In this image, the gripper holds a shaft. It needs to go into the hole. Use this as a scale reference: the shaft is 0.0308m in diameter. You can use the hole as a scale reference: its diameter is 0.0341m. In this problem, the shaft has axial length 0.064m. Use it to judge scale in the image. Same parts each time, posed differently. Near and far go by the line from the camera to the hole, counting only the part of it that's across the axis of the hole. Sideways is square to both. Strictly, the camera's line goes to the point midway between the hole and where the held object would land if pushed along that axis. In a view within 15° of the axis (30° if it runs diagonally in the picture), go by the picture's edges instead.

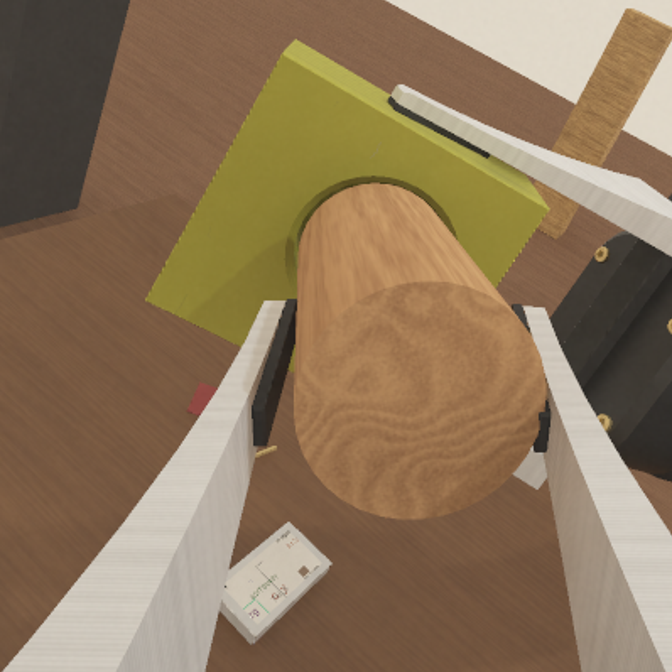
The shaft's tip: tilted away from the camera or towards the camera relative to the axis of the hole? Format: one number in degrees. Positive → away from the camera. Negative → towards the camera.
6
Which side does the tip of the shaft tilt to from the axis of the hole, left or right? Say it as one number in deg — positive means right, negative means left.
-5
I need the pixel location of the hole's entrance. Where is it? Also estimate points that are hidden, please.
(372, 259)
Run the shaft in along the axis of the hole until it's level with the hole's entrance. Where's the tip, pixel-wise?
(374, 244)

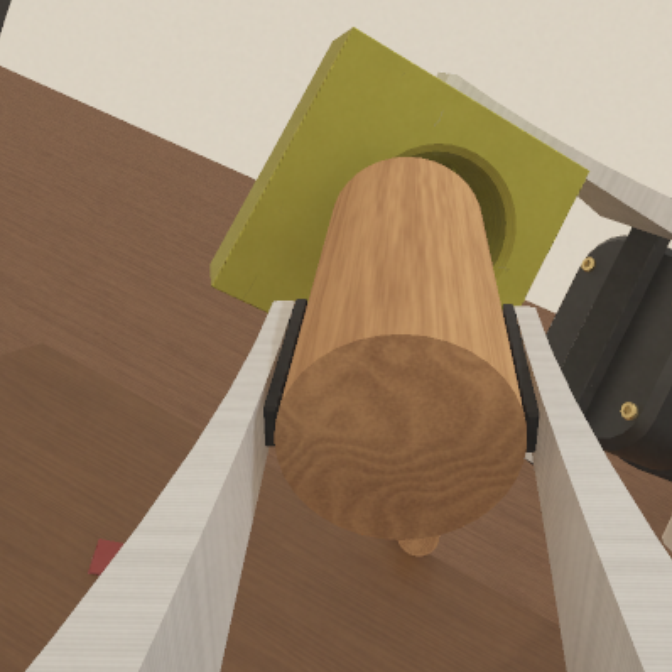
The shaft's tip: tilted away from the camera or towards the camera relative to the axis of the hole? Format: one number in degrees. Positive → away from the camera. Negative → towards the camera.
8
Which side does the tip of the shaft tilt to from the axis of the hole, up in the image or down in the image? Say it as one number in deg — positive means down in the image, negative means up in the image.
-22
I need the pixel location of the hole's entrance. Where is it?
(438, 228)
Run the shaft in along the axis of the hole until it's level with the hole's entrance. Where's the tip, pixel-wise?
(392, 222)

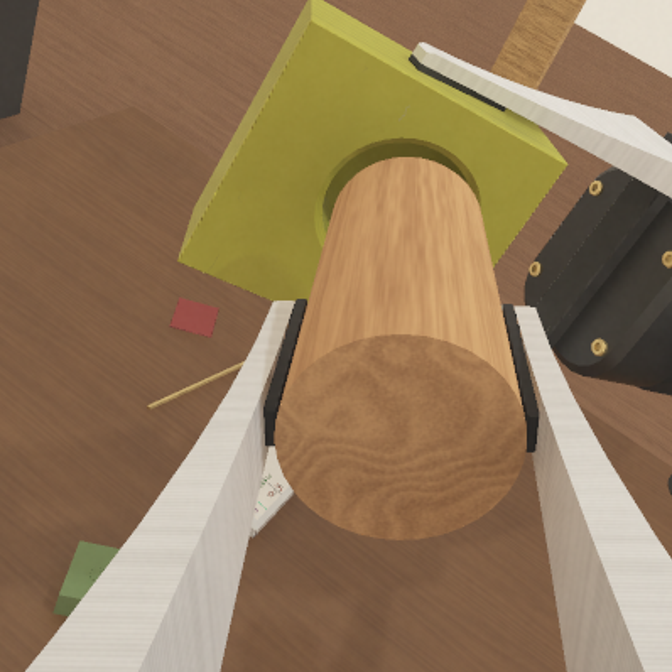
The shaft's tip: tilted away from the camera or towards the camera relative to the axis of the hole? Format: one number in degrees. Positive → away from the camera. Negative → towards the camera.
6
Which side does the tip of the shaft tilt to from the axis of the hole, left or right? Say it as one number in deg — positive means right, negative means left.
6
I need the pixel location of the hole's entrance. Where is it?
(399, 216)
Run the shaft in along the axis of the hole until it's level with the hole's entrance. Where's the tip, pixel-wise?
(399, 197)

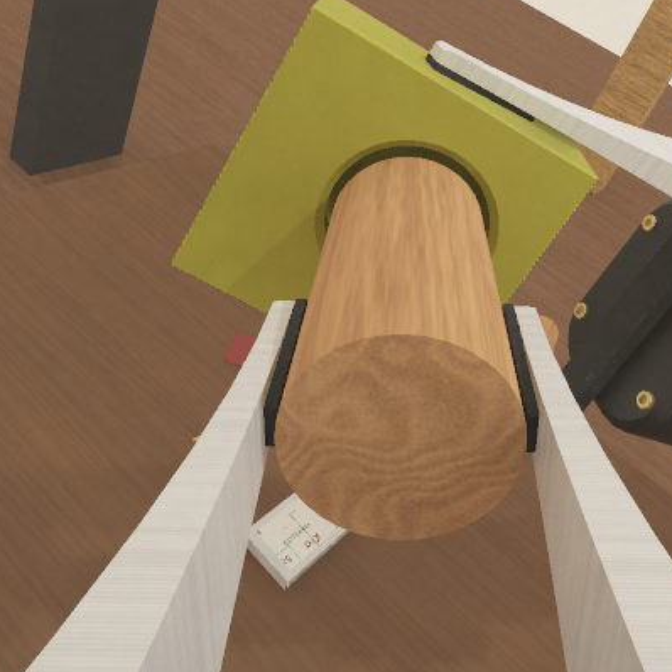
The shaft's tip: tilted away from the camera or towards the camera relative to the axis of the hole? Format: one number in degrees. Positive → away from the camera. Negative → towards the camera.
0
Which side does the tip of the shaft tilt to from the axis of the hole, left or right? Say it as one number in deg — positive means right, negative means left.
0
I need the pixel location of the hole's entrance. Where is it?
(407, 228)
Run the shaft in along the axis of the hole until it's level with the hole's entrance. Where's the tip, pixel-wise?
(407, 228)

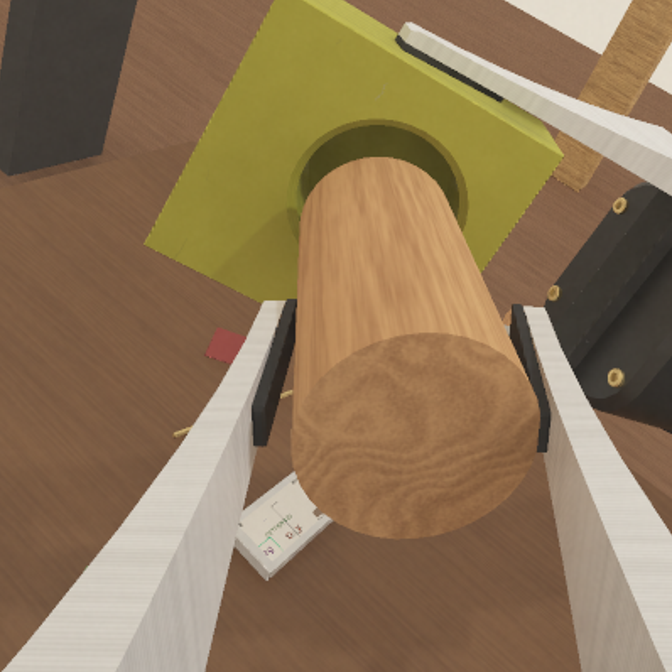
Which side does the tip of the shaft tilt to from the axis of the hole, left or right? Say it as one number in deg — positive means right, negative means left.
-6
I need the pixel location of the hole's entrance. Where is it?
(377, 206)
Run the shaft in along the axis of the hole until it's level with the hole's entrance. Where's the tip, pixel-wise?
(377, 220)

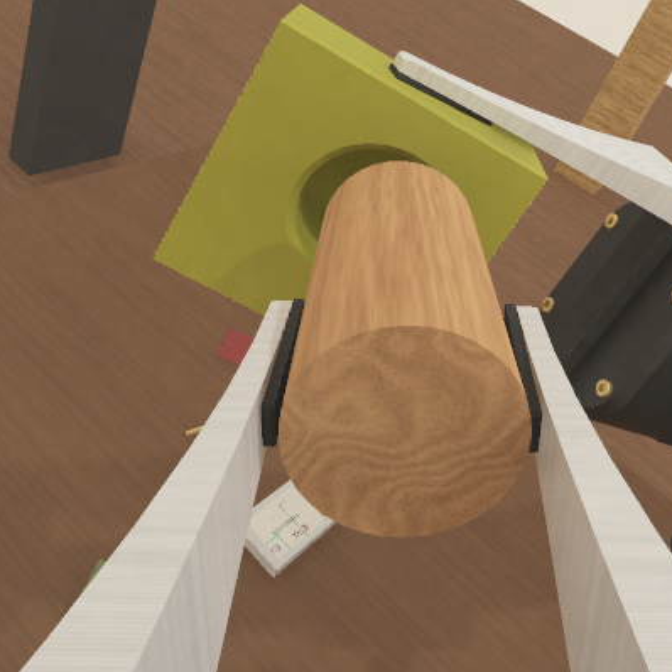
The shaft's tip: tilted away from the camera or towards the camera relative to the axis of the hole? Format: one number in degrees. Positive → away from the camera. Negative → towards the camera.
2
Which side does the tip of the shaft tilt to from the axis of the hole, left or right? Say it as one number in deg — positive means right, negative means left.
-2
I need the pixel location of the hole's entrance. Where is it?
(371, 225)
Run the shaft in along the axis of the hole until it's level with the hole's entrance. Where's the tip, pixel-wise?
(399, 212)

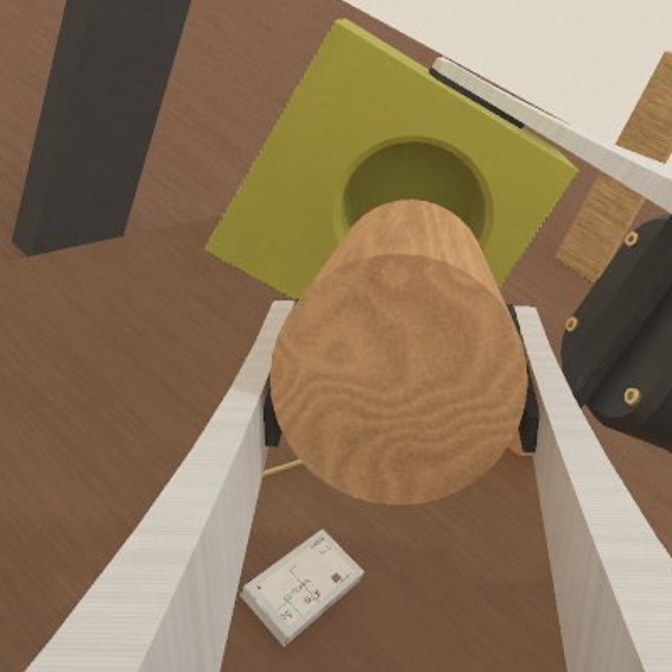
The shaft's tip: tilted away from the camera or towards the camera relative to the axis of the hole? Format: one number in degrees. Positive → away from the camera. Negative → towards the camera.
9
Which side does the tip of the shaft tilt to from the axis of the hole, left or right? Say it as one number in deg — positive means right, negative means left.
1
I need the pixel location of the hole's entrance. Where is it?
(413, 215)
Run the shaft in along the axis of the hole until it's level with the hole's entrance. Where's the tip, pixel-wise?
(410, 241)

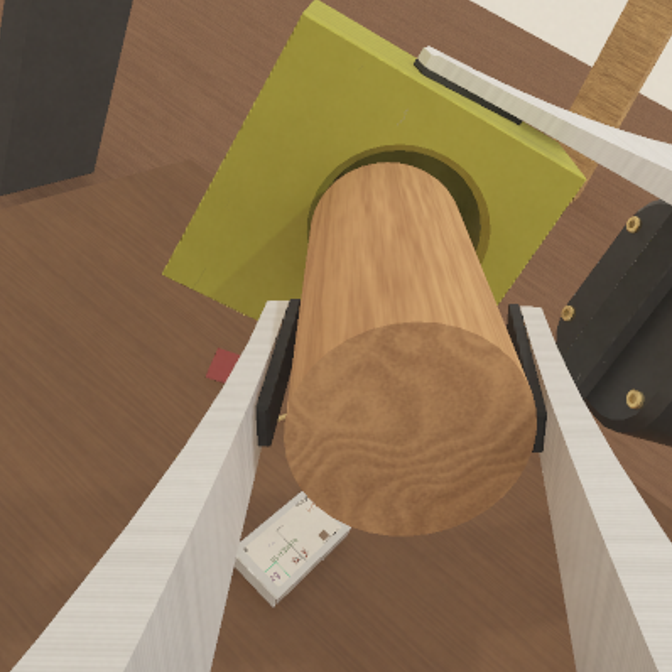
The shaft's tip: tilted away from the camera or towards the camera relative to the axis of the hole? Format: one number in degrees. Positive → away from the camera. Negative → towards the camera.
1
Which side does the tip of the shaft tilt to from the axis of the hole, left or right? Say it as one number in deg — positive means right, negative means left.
-3
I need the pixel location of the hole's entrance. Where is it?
(399, 232)
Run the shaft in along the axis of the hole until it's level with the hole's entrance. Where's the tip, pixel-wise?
(386, 233)
